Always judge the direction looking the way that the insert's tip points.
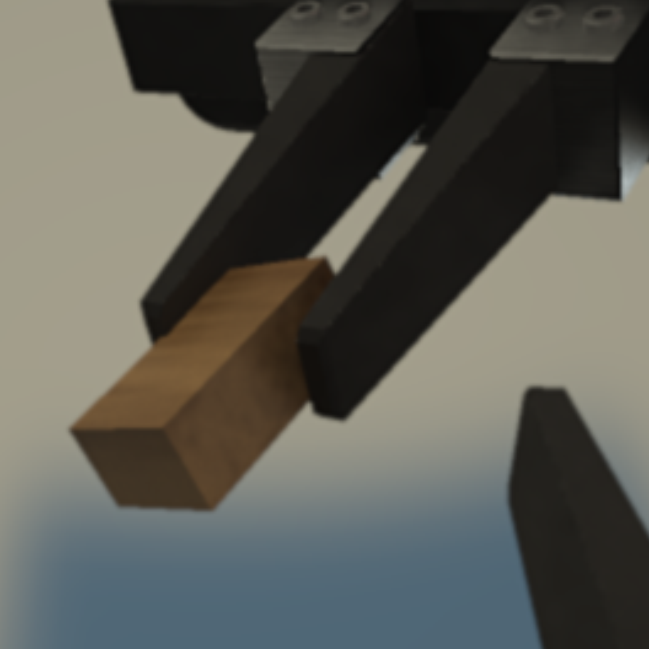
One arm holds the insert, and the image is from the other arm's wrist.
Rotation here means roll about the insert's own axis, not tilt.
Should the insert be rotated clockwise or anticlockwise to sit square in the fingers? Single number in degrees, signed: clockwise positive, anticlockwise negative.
-18
